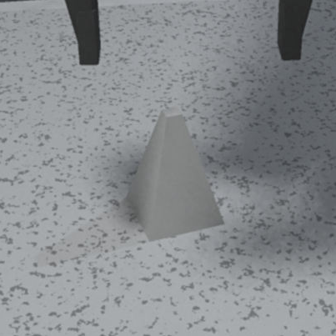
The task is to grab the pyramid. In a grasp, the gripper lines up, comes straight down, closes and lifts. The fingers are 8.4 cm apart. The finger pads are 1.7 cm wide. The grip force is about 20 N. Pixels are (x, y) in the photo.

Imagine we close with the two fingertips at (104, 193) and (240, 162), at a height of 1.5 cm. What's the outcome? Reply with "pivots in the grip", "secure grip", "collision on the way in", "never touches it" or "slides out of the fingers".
secure grip
